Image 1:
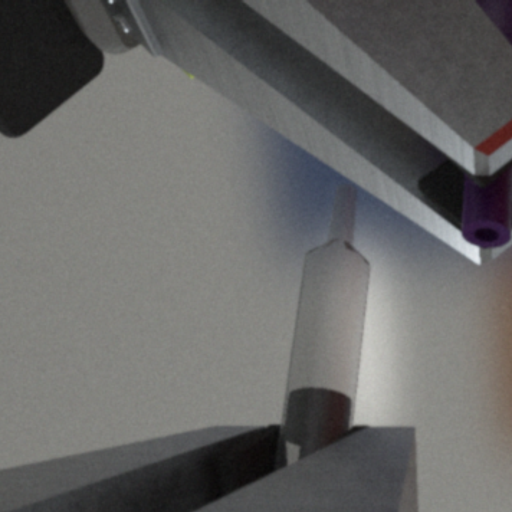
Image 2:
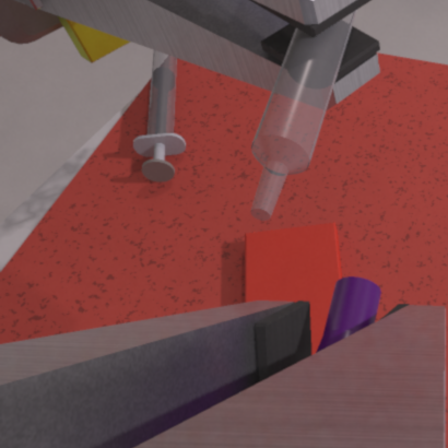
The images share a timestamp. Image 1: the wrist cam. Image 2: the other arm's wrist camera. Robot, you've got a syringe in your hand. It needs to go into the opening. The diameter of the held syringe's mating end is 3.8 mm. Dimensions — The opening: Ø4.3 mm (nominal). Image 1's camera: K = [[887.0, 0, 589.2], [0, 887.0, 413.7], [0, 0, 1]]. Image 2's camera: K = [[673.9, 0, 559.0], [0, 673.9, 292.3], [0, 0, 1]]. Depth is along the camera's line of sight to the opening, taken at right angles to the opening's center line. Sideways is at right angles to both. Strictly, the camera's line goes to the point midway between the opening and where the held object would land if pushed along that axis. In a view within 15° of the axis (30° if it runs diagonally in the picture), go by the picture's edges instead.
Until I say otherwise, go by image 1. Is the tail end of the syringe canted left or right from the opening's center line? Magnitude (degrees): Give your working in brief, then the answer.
Leading end at [347, 190]
30 mm back along its center line: [324, 366]
If it were straight, that would be at [324, 366]
The difference has a component of 0.0 px right
At about 7.3 px/mm, that's 0.0 / 7.3 = 0.0 mm
Its tail end leans asin(0.0 / 30) = 0° that way
Final answer: 0°
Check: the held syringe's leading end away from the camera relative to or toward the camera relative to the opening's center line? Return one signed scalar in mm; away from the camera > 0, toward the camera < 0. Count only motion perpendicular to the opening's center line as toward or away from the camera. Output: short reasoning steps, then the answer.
Image 1: leading end at [347, 190], opening at [486, 234]
Image 2: leading end at [260, 214], opening at [358, 289]
Let g be the gap along the axis, d the offset away from image 1's camera, and s the offset to the right in image 1
s ≈ -22.5 mm
In image 1 it looks -5.1 mm out along the axis: 0.84 g + 0.54 d + 0.05 s = -5.1
In image 2 it looks -17.3 mm across the axis (right is positive): 0.89 d + 0.46 s = -17.3
Solving: g = 0.3 mm, d = -7.8 mm
Final answer: -7.8
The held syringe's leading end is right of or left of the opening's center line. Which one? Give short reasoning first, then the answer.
Leading end at [347, 190], opening at [486, 234]
Gap along the axis ≈ 0.2 mm
Pushed straight in, it lands at [347, 189]
Its miss has a component of 142.7 px left
Scale that way ≈ 6.34 px/mm
Offset = 142.7 / 6.34 = 22.5 mm
Final answer: Left
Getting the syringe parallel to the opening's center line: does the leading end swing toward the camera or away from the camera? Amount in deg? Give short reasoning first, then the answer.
If it were straight, the syringe would be seen about 56° from end-on
It's seen about 56° from end-on
Its tail end leans 56 - 56 = 0°
Final answer: 0°
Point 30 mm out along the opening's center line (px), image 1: [477, 400]
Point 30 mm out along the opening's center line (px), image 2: [384, 170]
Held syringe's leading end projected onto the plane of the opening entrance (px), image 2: [260, 215]
